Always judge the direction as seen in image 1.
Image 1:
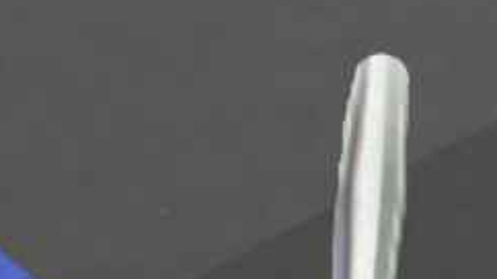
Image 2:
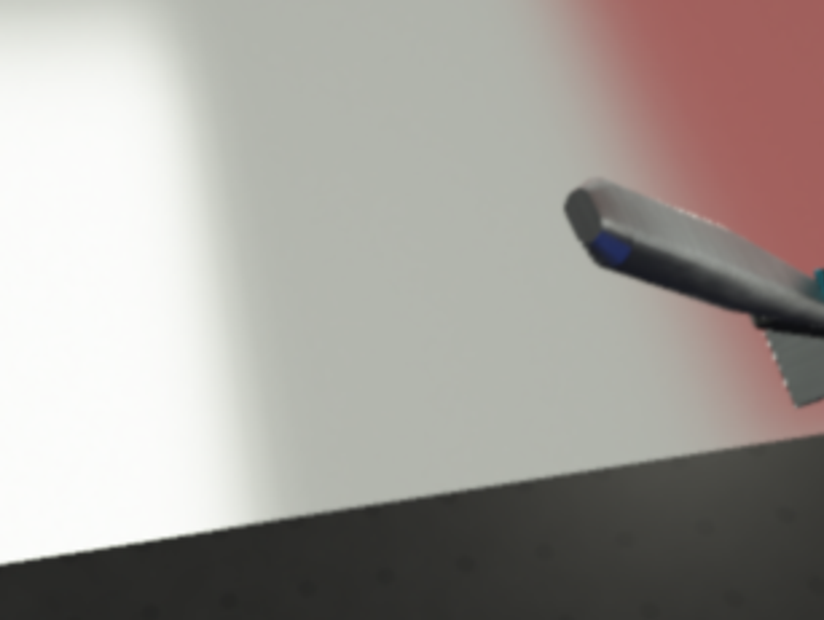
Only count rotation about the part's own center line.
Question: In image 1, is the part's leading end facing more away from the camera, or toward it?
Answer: Away
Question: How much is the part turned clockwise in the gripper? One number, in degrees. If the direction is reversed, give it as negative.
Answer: 13
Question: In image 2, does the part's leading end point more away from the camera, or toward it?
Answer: Toward
